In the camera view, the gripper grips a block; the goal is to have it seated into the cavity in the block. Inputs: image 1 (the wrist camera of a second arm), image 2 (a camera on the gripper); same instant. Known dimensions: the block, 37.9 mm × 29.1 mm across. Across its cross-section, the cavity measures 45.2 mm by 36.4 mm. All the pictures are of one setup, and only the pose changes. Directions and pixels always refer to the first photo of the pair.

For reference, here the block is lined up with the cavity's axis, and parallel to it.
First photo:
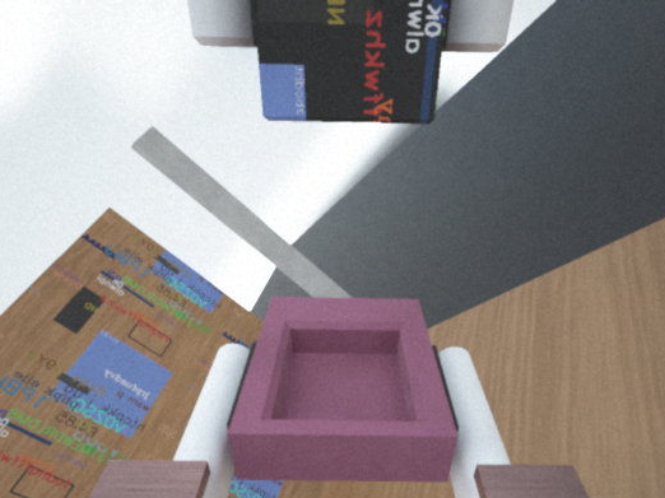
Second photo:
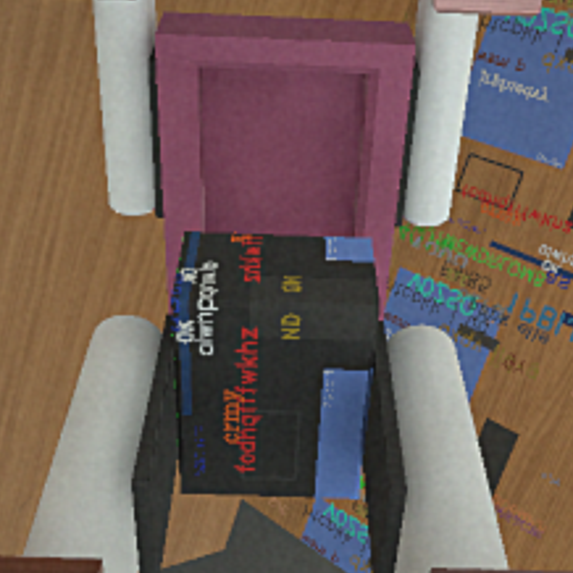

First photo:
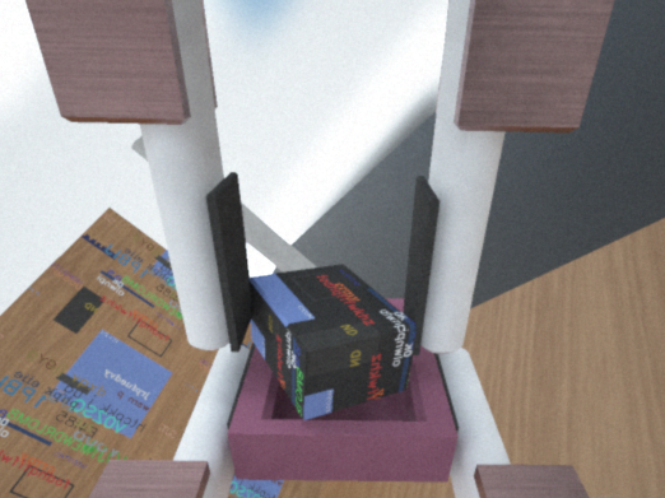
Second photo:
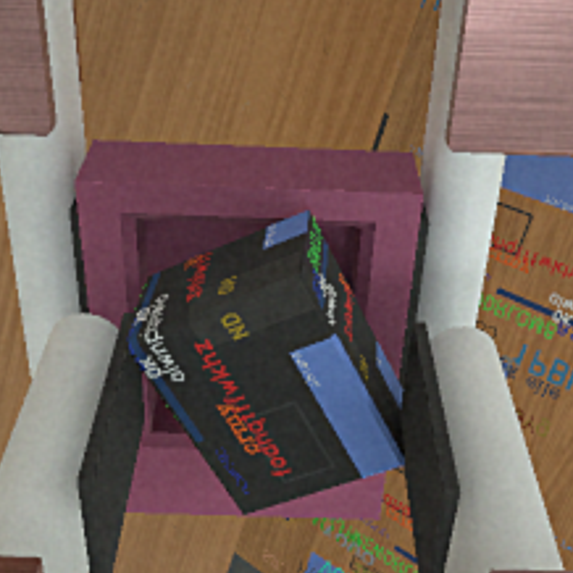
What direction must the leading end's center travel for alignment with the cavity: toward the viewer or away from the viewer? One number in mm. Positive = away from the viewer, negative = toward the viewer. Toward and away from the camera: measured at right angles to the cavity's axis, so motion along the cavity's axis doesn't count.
3.9
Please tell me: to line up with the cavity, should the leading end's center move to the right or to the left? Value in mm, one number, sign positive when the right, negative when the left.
5.8
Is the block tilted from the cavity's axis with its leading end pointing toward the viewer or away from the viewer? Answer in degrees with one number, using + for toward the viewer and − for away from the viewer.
-1

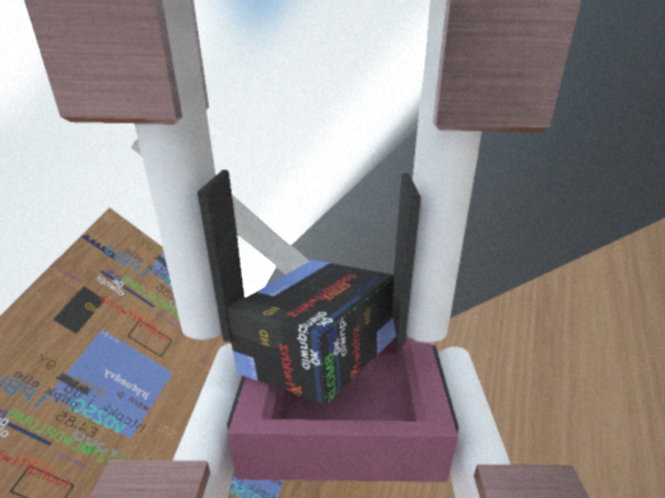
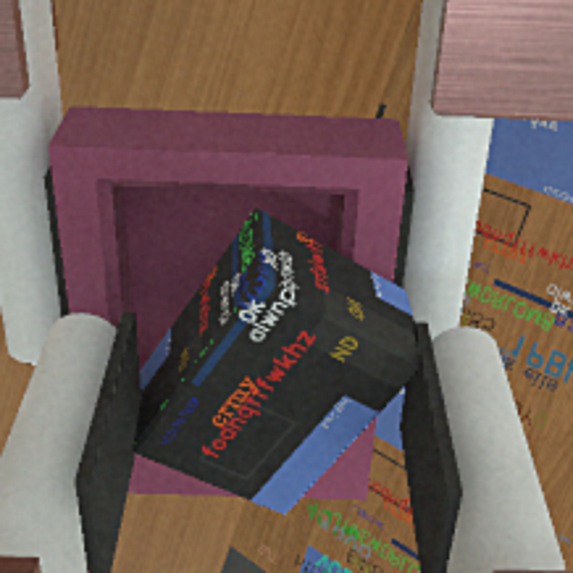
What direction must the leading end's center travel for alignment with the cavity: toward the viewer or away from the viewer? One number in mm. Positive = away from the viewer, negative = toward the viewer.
-1.7
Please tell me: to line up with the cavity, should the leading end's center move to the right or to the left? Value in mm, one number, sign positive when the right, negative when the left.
6.9
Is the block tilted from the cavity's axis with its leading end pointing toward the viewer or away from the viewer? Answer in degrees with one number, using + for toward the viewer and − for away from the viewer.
2

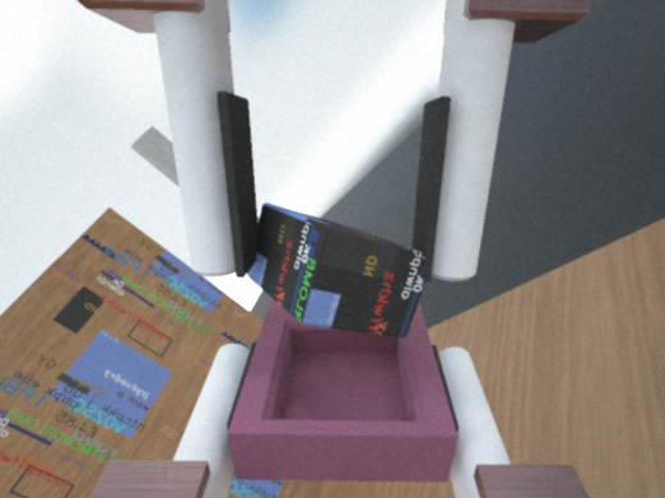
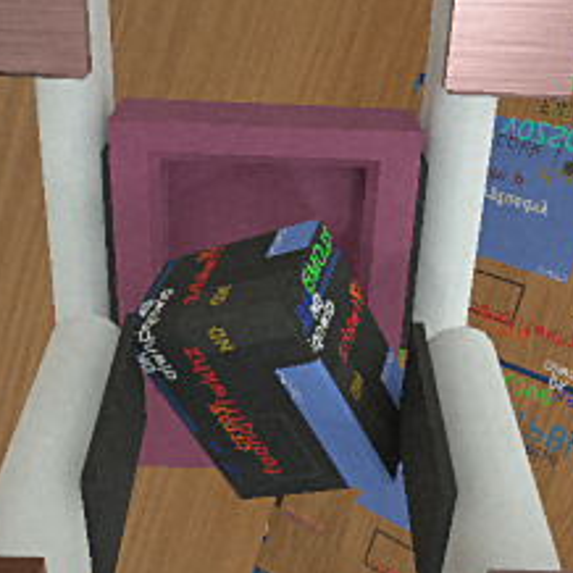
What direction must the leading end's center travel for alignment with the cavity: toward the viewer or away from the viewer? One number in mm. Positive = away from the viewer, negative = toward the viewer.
0.8
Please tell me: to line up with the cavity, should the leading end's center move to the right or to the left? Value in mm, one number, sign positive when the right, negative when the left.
6.3
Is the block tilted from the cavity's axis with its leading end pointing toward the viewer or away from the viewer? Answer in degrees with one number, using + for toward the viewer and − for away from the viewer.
15
